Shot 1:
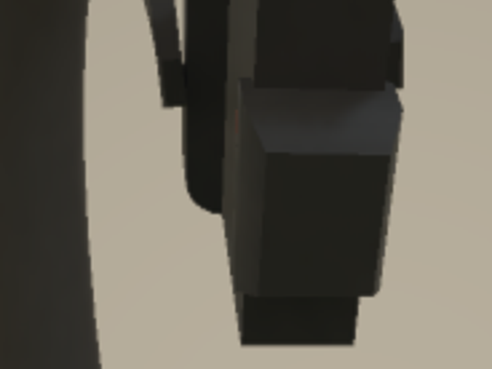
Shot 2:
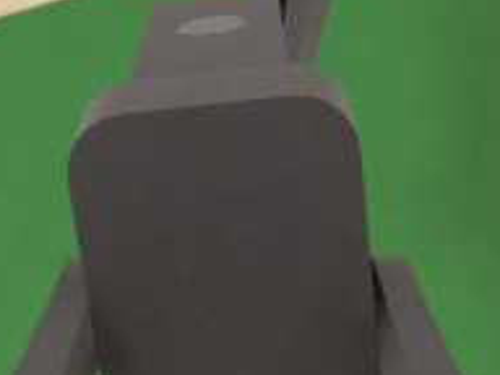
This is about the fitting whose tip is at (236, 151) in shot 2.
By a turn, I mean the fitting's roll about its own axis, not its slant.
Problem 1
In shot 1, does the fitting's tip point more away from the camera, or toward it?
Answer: toward

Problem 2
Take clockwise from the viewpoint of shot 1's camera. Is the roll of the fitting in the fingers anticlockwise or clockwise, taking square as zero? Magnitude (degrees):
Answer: clockwise, 7°
